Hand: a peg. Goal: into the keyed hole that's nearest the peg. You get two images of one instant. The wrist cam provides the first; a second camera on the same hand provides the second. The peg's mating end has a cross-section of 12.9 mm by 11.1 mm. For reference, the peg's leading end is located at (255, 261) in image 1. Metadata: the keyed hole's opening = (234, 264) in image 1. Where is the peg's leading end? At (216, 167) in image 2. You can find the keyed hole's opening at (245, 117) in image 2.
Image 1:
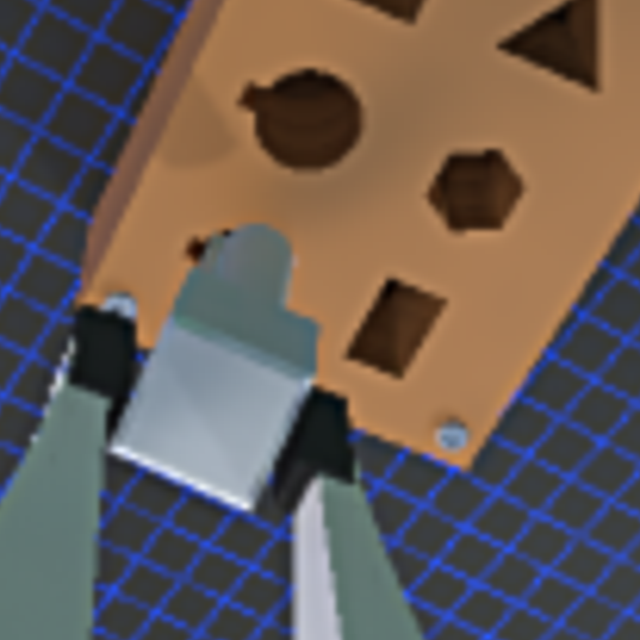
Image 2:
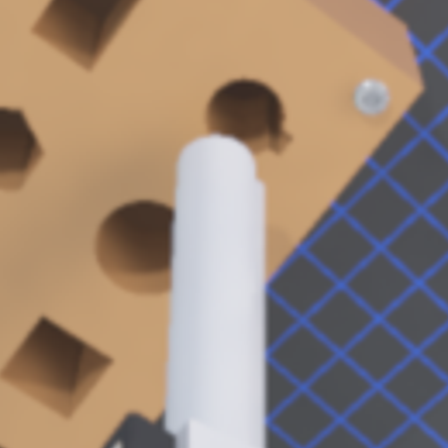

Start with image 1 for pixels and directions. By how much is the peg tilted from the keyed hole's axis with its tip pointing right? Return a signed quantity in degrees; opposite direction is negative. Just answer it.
4
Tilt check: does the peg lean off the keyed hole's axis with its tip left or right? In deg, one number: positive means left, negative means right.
-4
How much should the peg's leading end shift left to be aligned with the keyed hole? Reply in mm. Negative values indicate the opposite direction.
3.2
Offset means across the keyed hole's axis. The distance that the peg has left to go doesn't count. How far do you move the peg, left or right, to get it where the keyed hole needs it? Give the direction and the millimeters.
3.2 mm left
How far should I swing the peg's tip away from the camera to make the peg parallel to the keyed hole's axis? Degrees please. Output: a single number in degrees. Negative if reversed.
-18
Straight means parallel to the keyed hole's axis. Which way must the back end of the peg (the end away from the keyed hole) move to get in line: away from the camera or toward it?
Away from the camera
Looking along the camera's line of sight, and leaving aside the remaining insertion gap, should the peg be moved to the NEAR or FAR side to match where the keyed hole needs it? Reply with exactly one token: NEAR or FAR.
FAR
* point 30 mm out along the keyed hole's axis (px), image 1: (233, 370)
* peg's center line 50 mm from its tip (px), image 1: (232, 338)
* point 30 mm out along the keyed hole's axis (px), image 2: (243, 193)
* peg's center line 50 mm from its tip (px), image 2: (209, 426)
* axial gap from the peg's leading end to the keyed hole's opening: 8.5 mm
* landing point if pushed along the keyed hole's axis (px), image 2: (217, 146)
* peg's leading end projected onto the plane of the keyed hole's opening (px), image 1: (255, 233)
